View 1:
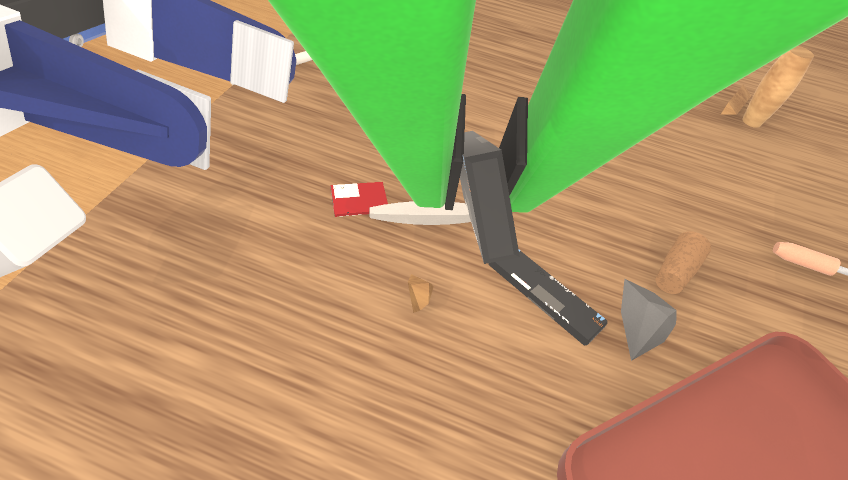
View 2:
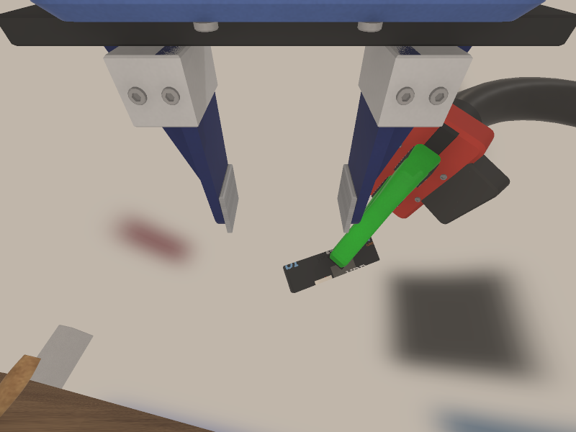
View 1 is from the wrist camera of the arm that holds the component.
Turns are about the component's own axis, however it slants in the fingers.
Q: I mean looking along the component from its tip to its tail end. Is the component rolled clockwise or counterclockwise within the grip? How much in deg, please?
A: 15° clockwise
